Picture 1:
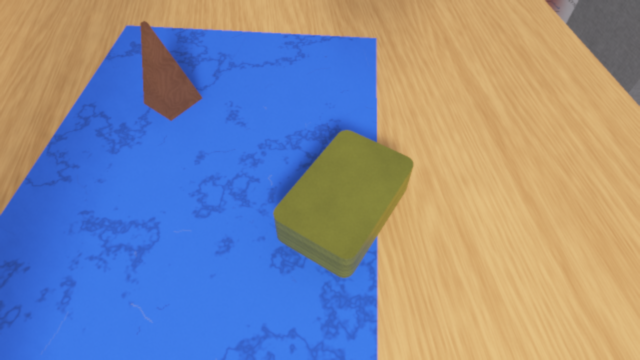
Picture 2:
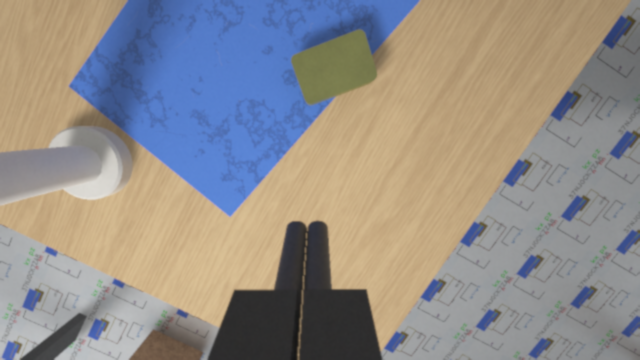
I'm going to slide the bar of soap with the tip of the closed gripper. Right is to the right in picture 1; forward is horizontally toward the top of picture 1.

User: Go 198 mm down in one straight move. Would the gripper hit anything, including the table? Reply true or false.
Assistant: false
